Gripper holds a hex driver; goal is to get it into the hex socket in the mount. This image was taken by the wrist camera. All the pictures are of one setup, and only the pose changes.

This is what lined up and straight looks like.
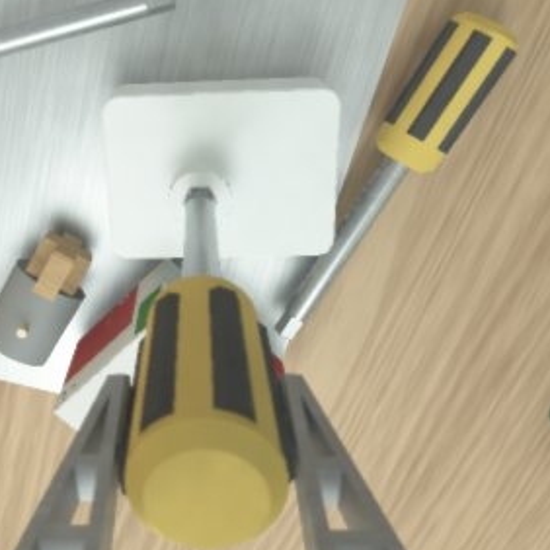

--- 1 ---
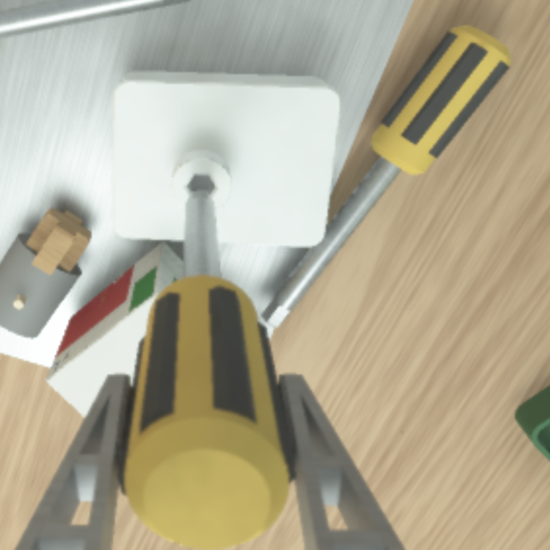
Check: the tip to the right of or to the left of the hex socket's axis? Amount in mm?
left, 1 mm
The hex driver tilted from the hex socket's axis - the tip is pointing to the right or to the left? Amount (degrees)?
0 deg
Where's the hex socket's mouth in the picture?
(201, 187)
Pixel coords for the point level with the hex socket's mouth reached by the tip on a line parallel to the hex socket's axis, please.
(199, 192)

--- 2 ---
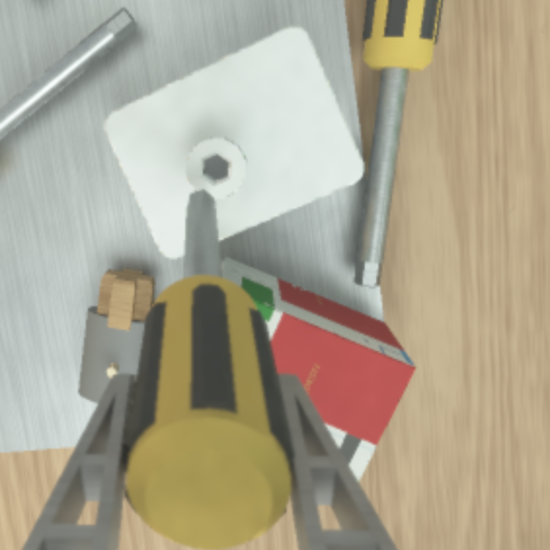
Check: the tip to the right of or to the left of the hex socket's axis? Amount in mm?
left, 4 mm
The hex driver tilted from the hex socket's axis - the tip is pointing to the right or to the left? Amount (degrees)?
left, 5 deg
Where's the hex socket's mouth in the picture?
(215, 168)
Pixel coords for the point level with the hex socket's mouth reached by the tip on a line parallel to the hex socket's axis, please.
(203, 198)

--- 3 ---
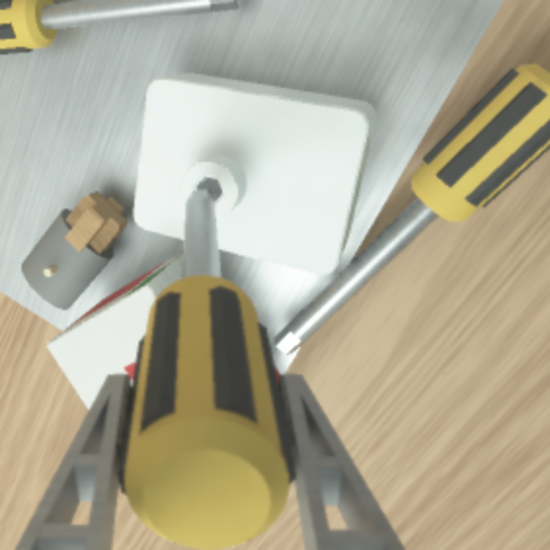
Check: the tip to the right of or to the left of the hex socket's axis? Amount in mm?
right, 1 mm
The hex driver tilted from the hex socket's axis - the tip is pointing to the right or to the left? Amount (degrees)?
left, 20 deg
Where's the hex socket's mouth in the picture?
(208, 190)
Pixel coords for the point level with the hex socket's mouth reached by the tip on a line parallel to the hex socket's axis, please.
(211, 193)
